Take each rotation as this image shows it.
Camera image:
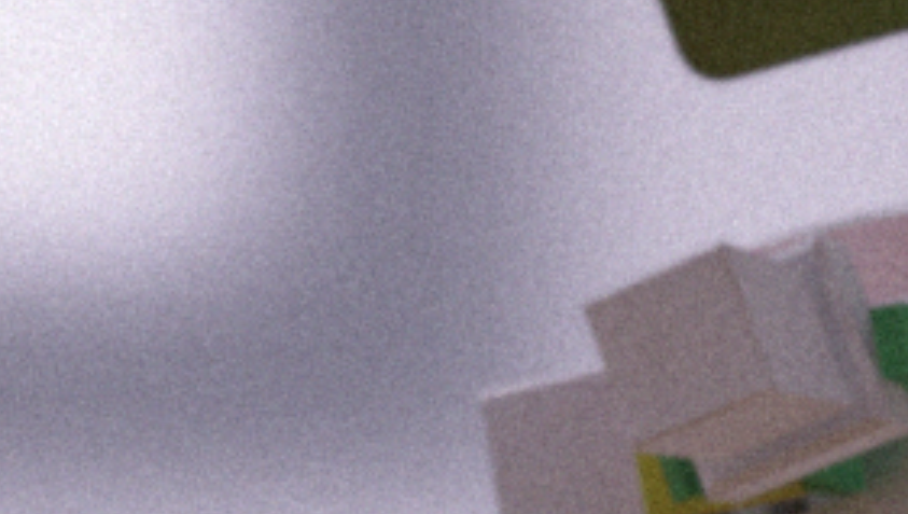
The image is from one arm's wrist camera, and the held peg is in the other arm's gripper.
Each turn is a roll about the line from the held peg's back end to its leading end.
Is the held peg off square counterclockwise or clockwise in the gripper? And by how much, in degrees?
Counterclockwise, 10°
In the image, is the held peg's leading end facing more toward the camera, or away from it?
Toward
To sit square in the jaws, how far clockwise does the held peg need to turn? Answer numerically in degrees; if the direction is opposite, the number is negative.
10
